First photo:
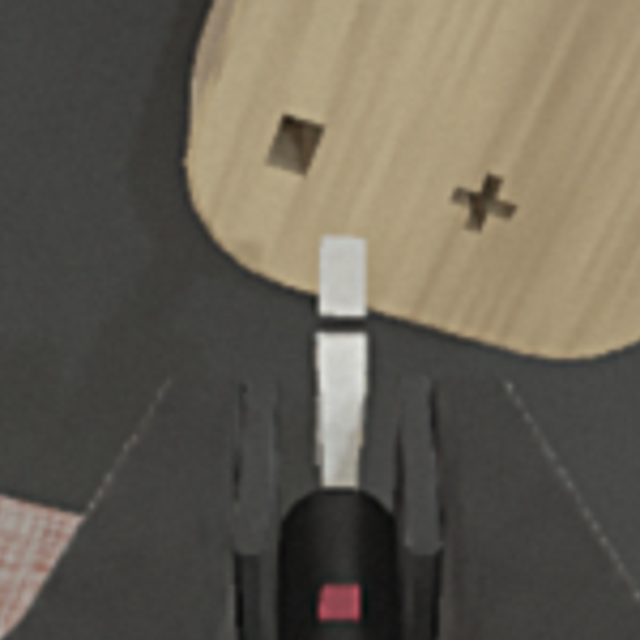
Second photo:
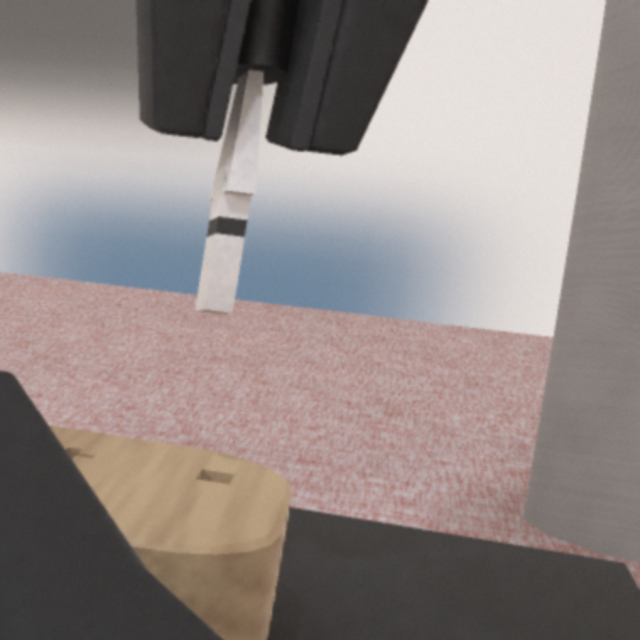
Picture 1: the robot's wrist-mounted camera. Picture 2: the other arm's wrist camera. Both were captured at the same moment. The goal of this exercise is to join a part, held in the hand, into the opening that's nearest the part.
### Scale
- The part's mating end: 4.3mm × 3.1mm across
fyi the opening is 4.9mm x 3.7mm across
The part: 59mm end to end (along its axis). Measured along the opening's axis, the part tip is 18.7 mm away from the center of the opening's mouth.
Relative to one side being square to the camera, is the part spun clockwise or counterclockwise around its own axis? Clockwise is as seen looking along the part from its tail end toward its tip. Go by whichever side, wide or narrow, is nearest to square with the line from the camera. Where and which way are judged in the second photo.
Counterclockwise
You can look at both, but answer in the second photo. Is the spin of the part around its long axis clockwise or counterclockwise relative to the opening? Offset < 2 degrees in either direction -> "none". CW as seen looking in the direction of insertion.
Counterclockwise
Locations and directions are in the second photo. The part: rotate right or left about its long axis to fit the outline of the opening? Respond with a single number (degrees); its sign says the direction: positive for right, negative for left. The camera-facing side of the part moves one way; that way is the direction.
-19
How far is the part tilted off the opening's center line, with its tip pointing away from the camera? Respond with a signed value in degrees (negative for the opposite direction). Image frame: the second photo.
-12
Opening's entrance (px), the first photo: (294, 145)
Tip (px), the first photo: (342, 259)
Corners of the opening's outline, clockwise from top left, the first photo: (283, 112), (326, 125), (305, 176), (263, 164)
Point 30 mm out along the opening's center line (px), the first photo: (307, 343)
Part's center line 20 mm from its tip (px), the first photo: (339, 468)
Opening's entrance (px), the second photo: (215, 476)
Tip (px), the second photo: (213, 312)
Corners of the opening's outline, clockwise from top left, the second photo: (201, 469), (234, 474), (229, 484), (196, 479)
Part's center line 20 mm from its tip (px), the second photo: (242, 129)
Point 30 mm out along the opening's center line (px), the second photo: (256, 209)
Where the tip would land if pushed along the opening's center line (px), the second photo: (189, 474)
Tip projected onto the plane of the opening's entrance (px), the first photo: (330, 146)
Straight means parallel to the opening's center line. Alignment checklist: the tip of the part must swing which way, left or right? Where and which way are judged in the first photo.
left
